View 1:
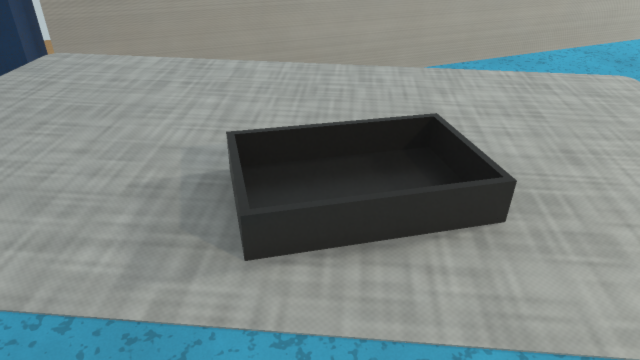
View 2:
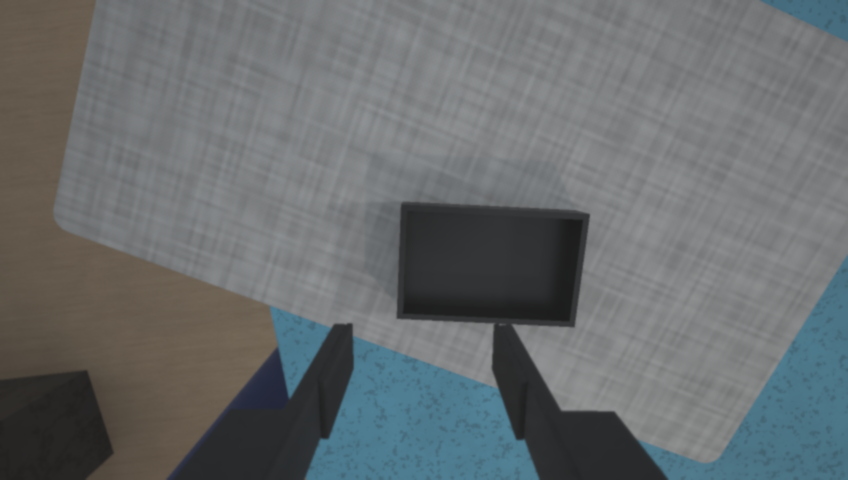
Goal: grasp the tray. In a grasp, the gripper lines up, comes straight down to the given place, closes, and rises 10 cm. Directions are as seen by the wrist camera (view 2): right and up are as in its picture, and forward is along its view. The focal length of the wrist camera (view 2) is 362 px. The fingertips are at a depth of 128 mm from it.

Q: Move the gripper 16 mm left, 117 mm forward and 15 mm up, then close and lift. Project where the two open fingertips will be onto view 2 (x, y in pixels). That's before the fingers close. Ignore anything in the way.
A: [363, 273] and [436, 273]

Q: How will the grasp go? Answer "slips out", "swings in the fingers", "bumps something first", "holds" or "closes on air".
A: holds
